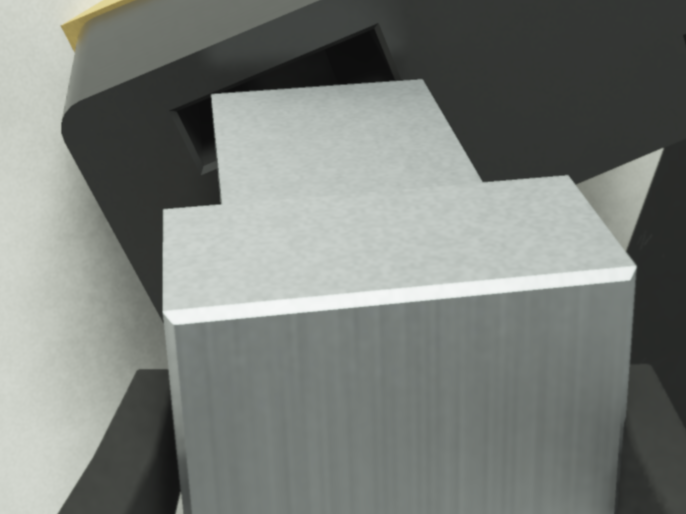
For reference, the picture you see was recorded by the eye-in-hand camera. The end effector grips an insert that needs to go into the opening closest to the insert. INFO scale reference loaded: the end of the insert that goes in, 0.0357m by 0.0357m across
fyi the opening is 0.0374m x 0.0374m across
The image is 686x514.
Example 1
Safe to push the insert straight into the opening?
Not yet. Twist the insert 19.8° counterclockwise, as seen from its back end. Then guide it straight in.
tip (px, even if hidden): [321, 180]
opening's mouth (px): [316, 161]
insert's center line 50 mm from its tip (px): [363, 326]
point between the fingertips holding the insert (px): [394, 416]
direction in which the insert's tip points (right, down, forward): [-0.16, -0.38, 0.91]
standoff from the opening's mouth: 7.5 mm
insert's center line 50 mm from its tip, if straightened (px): [365, 329]
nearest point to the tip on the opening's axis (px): [321, 178]
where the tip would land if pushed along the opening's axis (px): [316, 163]
